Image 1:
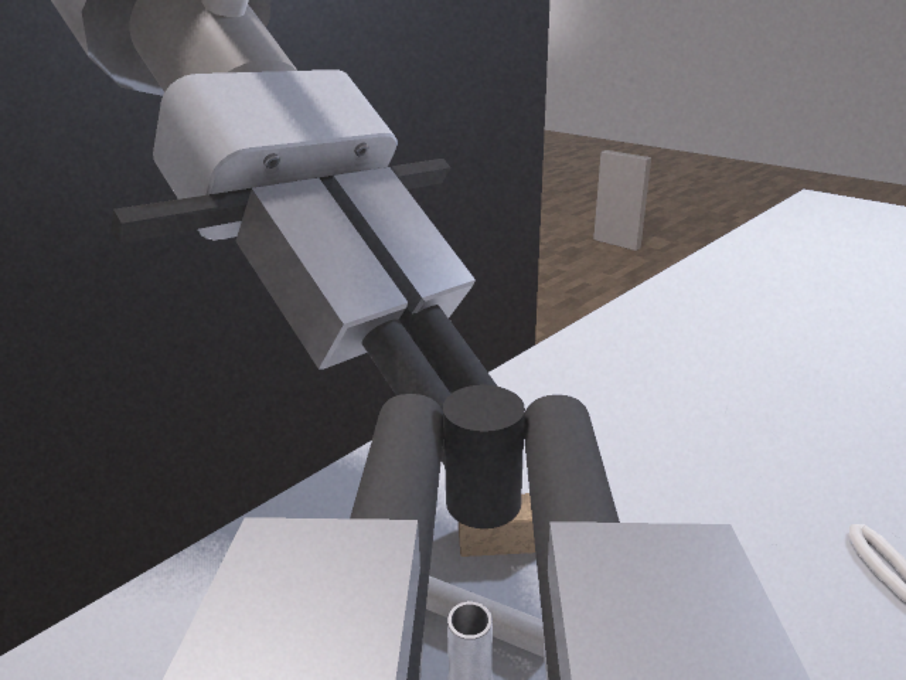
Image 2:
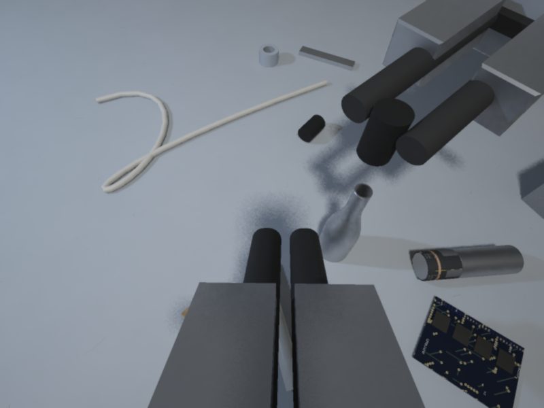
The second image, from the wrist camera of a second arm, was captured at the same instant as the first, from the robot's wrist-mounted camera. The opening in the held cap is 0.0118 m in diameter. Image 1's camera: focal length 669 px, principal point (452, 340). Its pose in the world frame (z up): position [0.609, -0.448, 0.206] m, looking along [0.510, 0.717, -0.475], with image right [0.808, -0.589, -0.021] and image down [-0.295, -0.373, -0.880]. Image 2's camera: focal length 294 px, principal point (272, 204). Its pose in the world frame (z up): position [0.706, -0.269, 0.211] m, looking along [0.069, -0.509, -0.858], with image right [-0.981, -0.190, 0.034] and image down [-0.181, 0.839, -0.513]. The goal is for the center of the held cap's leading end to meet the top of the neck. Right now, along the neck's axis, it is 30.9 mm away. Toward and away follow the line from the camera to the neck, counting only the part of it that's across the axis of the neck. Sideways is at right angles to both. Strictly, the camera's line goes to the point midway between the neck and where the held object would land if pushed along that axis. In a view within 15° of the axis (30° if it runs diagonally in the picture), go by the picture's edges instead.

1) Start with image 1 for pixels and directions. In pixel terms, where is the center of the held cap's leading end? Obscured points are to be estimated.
(483, 502)
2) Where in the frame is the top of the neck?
(469, 619)
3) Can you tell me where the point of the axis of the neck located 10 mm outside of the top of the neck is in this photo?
(469, 588)
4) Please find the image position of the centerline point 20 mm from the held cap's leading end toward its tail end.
(483, 423)
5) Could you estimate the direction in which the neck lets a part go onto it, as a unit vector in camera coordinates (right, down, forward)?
[0.02, 0.88, 0.48]
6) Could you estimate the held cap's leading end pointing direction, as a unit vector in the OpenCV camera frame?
[0.02, 0.88, 0.48]
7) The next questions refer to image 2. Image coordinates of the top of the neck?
(363, 190)
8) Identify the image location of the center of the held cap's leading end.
(373, 153)
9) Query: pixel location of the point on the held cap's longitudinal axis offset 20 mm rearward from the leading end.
(390, 119)
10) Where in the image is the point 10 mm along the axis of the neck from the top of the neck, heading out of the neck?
(369, 180)
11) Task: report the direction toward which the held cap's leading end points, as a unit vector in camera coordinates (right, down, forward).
[-0.03, 0.51, 0.86]
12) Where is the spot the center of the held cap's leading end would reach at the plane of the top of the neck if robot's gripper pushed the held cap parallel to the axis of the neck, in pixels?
(354, 190)
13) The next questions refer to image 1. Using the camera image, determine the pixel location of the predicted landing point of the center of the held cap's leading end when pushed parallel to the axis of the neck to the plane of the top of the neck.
(483, 605)
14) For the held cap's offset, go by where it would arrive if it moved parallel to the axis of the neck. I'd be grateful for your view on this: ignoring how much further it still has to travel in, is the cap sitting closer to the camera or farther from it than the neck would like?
farther
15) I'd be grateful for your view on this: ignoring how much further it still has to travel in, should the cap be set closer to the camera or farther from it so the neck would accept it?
closer
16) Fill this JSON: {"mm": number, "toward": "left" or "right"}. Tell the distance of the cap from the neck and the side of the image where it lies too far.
{"mm": 3.1, "toward": "right"}
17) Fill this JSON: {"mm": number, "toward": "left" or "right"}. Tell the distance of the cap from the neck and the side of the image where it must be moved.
{"mm": 3.1, "toward": "left"}
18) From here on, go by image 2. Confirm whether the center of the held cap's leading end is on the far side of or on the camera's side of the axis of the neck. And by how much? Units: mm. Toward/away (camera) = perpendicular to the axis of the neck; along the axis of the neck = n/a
camera's side, 2.7 mm
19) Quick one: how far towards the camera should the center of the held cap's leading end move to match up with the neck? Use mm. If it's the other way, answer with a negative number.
-2.7
